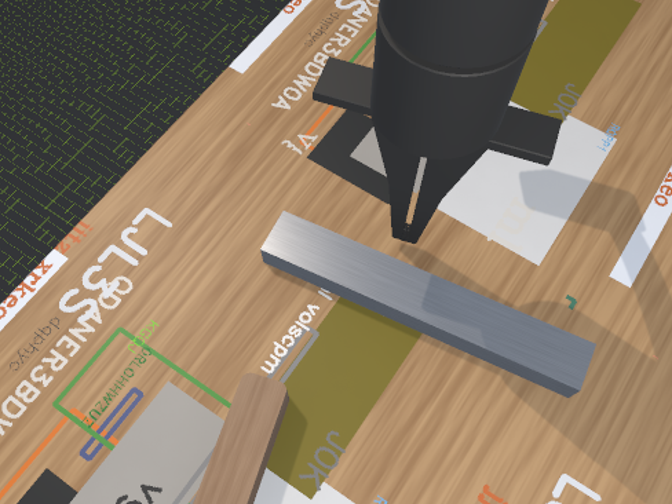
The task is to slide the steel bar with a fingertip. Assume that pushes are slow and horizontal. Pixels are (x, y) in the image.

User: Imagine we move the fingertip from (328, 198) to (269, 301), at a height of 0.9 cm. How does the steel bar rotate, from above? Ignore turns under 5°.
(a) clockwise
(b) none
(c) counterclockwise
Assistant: c
